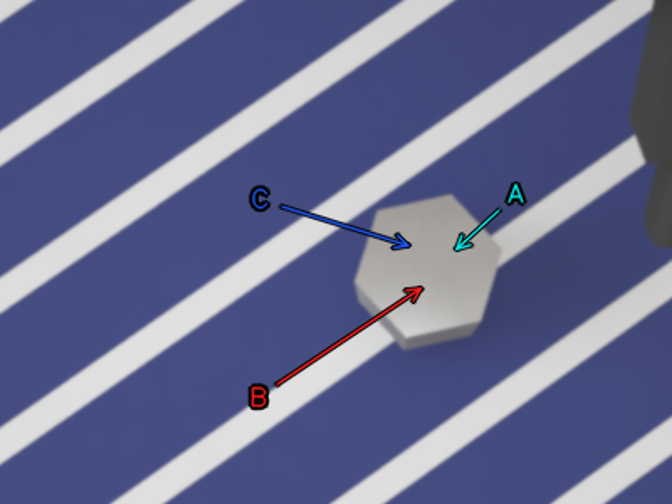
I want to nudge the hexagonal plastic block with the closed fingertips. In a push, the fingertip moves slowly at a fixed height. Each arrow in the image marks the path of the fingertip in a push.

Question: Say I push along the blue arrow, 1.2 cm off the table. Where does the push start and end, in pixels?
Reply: From (281, 206) to (408, 245)

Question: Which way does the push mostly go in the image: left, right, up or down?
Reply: right

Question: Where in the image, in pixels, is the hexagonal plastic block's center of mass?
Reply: (426, 276)

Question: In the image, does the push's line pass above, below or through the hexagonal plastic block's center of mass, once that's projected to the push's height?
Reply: Above it

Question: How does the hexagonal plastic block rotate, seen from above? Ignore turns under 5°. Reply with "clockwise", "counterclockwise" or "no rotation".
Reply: clockwise
